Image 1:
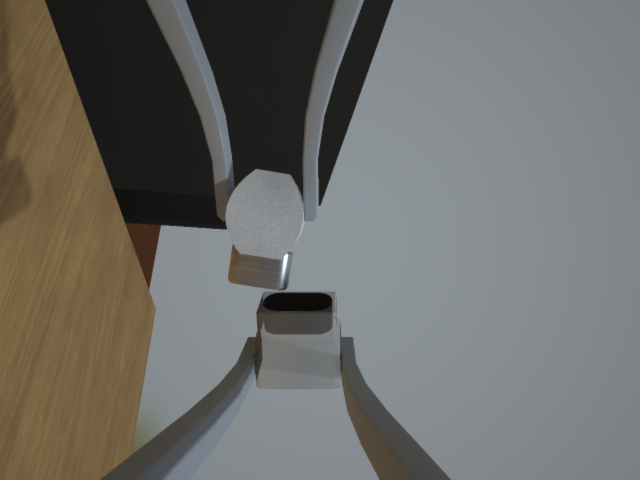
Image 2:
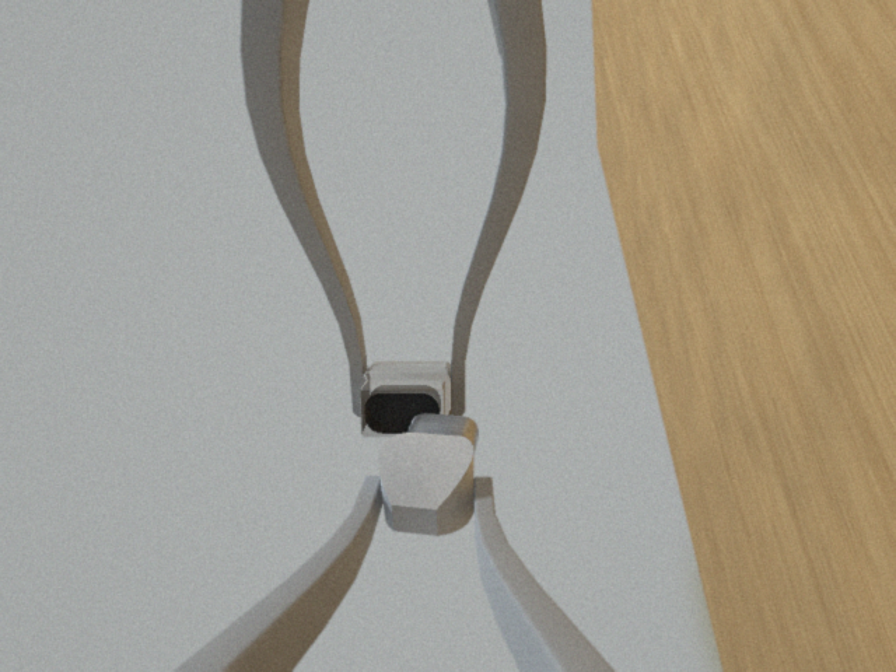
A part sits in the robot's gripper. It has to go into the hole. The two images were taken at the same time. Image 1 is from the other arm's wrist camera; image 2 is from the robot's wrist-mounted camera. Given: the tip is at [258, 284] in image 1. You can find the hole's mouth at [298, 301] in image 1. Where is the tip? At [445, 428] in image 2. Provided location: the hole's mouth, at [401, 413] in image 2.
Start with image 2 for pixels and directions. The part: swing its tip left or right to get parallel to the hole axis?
Left
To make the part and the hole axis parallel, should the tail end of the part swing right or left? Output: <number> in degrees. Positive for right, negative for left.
6
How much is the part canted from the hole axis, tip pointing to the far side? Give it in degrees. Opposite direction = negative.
-16
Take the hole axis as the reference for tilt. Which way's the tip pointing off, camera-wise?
Toward the camera.
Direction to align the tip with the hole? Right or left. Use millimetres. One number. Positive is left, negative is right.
12.3
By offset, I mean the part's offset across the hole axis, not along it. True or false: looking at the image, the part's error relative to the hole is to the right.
True
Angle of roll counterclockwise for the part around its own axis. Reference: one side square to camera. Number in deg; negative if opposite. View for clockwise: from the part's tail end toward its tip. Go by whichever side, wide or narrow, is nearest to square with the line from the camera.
17
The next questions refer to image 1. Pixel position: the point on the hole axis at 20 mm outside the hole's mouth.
[296, 237]
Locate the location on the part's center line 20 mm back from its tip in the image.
[267, 218]
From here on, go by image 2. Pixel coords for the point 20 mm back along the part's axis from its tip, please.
[428, 478]
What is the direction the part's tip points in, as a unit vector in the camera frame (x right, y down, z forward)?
[0.17, -0.44, 0.88]
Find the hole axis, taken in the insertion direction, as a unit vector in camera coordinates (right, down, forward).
[0.01, -0.21, 0.98]
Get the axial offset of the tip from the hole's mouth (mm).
4.4
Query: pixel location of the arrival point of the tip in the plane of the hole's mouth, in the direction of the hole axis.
[446, 422]
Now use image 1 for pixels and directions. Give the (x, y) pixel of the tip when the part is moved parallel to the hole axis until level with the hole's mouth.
[259, 297]
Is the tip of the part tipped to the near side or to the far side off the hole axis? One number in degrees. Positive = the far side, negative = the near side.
-13
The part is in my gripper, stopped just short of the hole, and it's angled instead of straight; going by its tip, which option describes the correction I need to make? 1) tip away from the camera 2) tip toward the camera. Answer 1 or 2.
1
